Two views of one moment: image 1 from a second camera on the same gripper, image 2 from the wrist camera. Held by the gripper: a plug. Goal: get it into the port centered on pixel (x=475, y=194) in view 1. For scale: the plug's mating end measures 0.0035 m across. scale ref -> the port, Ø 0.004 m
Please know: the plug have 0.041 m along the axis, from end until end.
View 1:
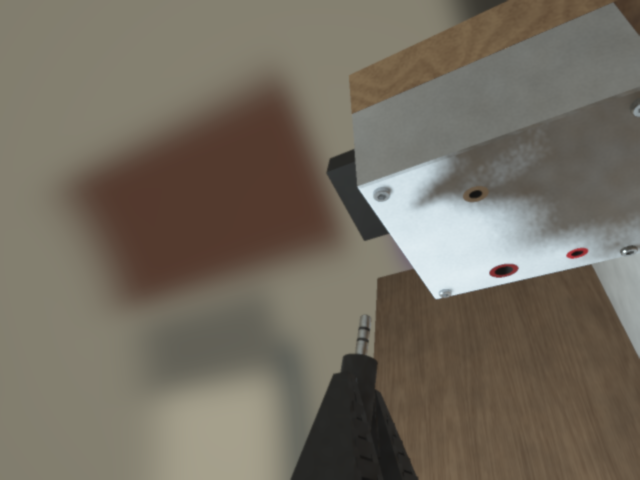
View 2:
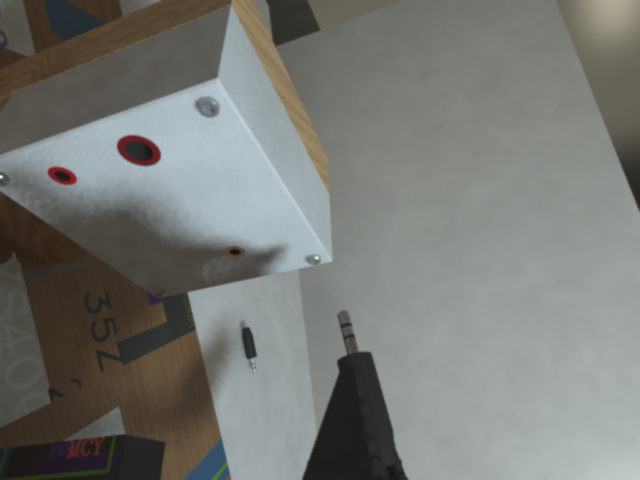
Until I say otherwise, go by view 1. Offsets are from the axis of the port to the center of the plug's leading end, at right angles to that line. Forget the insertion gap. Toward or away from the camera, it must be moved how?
Toward the camera

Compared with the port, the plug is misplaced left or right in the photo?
Left

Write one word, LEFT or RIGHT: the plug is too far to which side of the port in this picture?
LEFT

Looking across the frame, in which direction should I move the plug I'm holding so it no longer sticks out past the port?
To the right.

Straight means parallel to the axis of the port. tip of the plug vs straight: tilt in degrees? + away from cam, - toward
+5°

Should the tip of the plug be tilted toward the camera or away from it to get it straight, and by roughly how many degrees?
Toward the camera, 5°

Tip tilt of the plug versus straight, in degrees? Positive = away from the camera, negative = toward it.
+5°

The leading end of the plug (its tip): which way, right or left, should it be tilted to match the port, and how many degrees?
Left, 10°

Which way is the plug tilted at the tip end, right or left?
Right

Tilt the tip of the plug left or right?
Left
